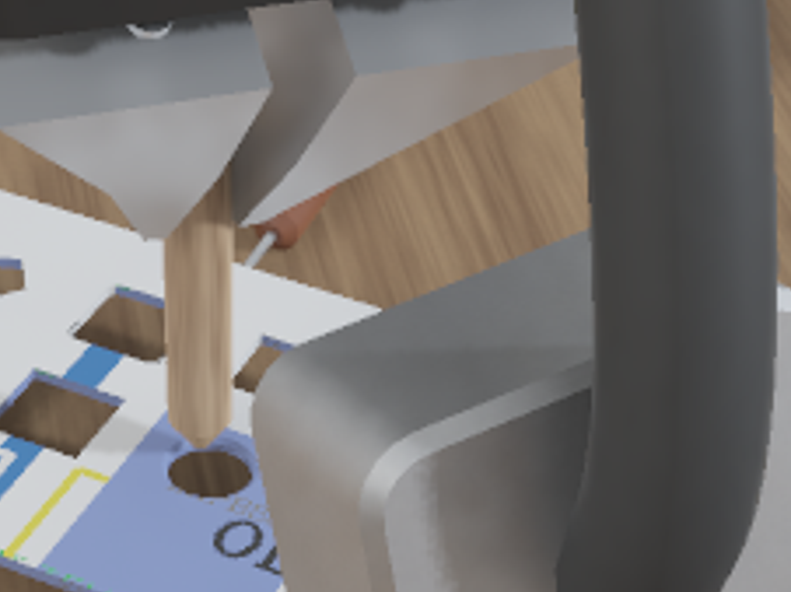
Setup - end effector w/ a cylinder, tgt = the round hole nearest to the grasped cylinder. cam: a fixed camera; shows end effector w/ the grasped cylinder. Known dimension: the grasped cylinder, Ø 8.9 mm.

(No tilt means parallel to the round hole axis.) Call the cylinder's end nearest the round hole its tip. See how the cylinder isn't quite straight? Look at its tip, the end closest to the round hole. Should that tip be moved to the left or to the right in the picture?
Left
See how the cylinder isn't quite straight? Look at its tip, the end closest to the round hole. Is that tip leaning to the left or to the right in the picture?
Right
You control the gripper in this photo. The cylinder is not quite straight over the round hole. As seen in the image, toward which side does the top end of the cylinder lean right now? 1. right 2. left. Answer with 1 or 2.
2
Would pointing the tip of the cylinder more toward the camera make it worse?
No
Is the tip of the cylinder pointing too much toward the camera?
No
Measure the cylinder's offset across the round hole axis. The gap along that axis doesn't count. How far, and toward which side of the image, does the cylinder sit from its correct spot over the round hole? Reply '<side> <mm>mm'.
left 1.4mm
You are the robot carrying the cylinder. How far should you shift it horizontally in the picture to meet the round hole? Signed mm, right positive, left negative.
+1.4 mm
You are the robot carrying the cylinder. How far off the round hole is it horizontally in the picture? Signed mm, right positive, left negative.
-1.4 mm
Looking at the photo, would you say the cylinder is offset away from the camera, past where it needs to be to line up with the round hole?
Yes
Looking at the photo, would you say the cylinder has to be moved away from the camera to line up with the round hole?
No
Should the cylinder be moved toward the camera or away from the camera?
toward the camera
